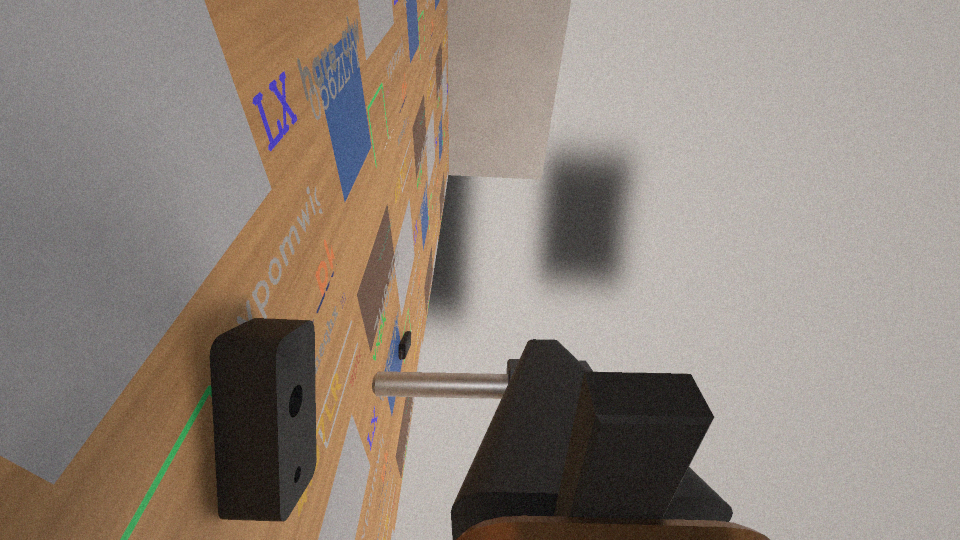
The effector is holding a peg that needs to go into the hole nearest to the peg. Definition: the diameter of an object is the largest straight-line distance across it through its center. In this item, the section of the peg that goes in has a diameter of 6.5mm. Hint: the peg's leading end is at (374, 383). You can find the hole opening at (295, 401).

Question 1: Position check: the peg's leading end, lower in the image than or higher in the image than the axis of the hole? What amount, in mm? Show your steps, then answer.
Tip at (374, 383), hole at (295, 401)
Gap along the axis ≈ 18.6 mm
Pushed straight in, it lands at (305, 380)
Its miss has a component of 20.7 px up in the image
Scale that way ≈ 3.99 px/mm
Offset = 20.7 / 3.99 = 5.2 mm
Final answer: 5.2 mm higher
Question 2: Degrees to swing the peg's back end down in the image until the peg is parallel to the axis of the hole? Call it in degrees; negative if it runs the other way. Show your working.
Tip at (374, 383)
30 mm back along its center line: (484, 385)
If it were straight, that would be at (484, 388)
The difference has a component of 2.1 px up in the image
At about 3.81 px/mm, that's 2.1 / 3.81 = 0.6 mm
Its back end leans asin(0.6 / 30) = 1° that way, so its tip points down in the image
Final answer: 1
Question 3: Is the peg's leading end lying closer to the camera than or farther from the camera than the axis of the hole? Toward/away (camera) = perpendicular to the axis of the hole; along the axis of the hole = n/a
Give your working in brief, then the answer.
Tip at (374, 383), hole at (295, 401)
Gap along the axis ≈ 18.6 mm
Pushed straight in, it lands at (305, 380)
Its miss has a component of 6.5 px farther from the camera
Scale that way ≈ 1.49 px/mm
Offset = 6.5 / 1.49 = 4.4 mm
Final answer: farther
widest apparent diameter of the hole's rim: 33 px
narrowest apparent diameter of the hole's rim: 12 px
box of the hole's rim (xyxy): [288, 384, 302, 417]
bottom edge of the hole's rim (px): (293, 417)
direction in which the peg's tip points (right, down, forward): [-1.00, -0.02, 0.01]
